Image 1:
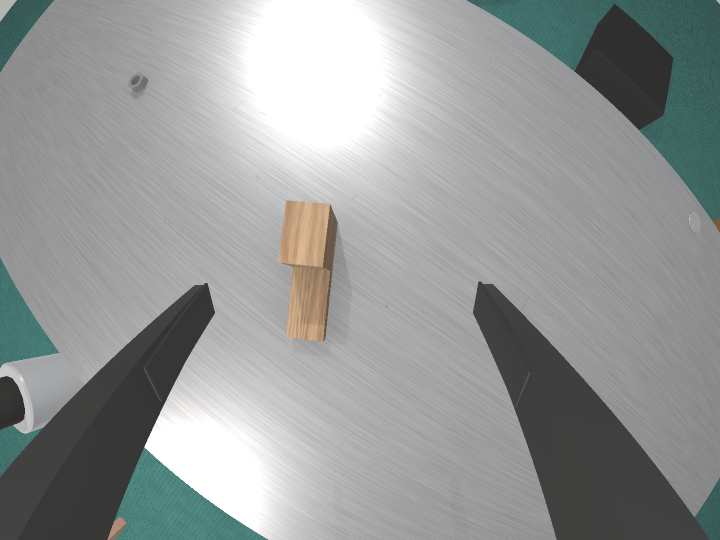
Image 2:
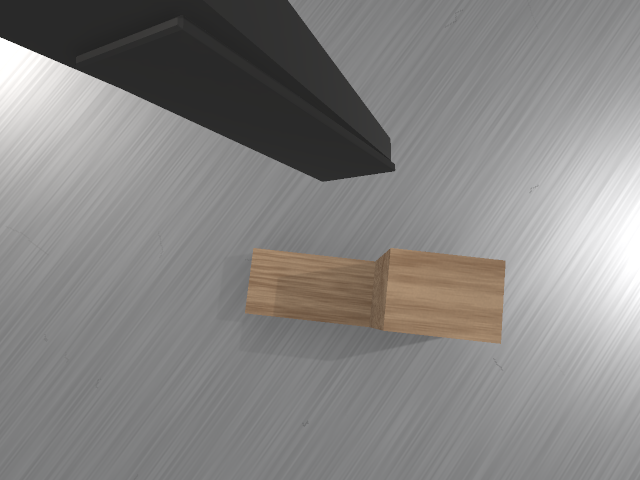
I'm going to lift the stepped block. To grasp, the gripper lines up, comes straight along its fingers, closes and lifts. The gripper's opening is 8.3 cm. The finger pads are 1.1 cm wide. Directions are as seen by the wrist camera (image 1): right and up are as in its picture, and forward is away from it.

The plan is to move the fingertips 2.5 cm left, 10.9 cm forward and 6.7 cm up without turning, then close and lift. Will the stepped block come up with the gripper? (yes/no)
no
